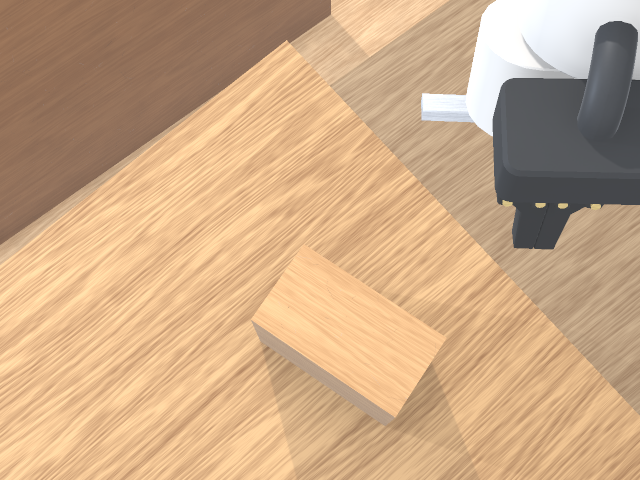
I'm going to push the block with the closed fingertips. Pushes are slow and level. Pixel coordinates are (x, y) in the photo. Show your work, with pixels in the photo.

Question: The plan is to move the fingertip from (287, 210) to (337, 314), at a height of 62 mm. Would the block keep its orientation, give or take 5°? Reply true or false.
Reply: Center of mass: (346, 339)
The line of the push goes through the center of mass.
That leaves almost no lever to turn it.
Answer: true
